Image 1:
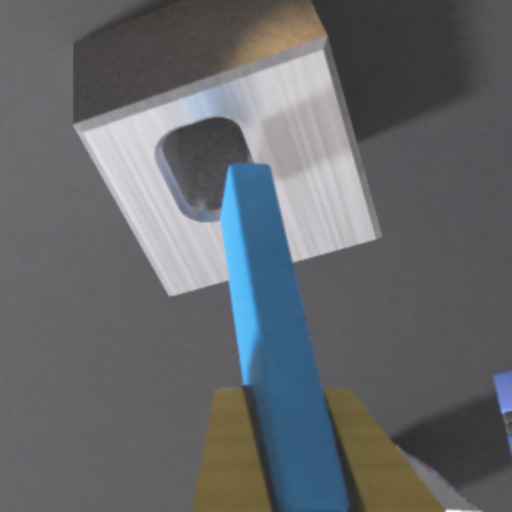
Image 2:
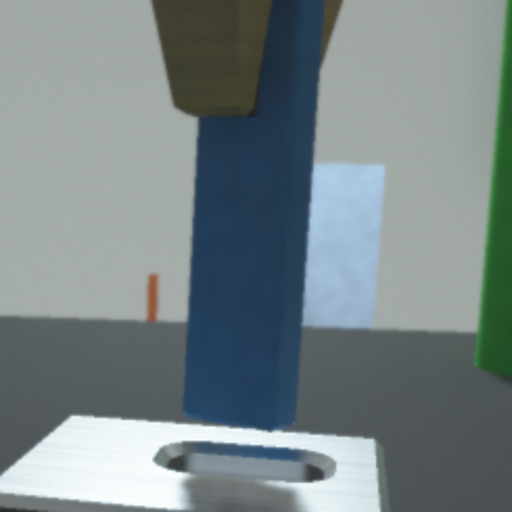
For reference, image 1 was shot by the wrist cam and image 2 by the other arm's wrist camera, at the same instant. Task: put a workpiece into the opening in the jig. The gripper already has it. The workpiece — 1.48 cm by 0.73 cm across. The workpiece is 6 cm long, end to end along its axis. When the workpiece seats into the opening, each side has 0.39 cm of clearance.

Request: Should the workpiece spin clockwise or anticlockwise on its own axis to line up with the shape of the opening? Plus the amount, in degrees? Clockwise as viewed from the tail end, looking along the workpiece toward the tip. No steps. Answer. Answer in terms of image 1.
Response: anticlockwise, 24 deg

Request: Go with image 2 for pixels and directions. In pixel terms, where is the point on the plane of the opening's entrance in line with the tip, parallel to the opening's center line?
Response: (235, 468)

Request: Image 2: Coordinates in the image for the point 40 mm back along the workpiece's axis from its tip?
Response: (256, 126)

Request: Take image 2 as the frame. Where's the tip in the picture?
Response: (238, 422)

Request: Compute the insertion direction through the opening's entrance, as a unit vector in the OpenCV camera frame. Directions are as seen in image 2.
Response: [-0.02, 0.98, 0.19]

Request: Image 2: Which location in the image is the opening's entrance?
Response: (244, 460)

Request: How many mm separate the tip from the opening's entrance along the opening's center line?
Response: 7 mm

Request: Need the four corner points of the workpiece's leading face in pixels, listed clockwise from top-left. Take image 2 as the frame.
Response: (186, 417), (208, 412), (290, 426), (270, 432)

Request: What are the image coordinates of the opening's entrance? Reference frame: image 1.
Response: (213, 171)

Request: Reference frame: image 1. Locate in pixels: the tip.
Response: (244, 191)

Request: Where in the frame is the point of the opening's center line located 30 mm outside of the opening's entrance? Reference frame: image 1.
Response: (240, 297)

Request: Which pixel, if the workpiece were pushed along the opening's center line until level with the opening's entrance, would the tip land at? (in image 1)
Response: (238, 167)

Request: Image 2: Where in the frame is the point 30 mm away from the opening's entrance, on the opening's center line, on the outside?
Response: (254, 250)

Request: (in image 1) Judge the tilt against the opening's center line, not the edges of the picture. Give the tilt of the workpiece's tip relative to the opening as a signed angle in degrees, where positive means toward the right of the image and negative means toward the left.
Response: +2°

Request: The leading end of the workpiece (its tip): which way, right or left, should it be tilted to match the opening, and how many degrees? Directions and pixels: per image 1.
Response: Left, 2°

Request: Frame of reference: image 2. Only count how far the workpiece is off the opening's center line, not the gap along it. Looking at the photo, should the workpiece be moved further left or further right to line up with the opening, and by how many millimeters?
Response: Further right, 1 mm

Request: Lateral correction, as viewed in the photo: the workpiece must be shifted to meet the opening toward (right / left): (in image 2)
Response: Right
